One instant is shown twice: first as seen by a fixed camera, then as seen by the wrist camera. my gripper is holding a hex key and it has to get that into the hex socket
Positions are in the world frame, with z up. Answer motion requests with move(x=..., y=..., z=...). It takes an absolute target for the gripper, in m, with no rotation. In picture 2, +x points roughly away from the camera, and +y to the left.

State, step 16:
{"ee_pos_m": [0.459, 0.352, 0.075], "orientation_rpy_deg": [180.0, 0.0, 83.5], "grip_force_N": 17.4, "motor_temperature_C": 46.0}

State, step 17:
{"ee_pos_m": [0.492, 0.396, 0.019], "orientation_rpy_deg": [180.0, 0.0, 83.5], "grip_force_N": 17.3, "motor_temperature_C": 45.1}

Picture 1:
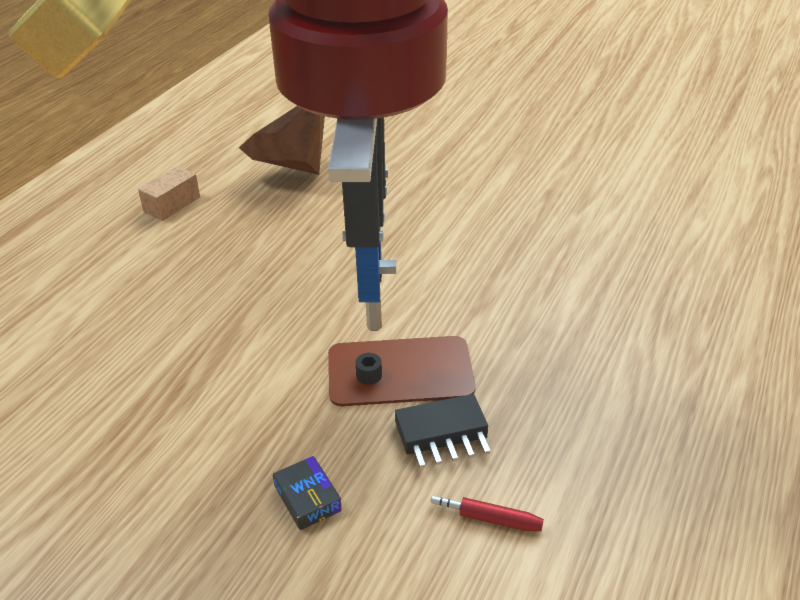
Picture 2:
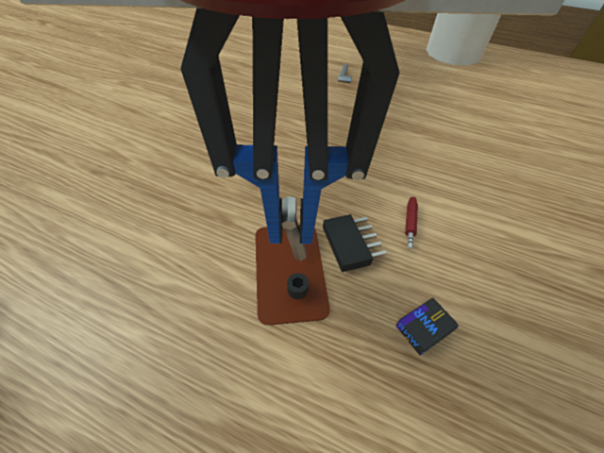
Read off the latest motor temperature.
45.1 C
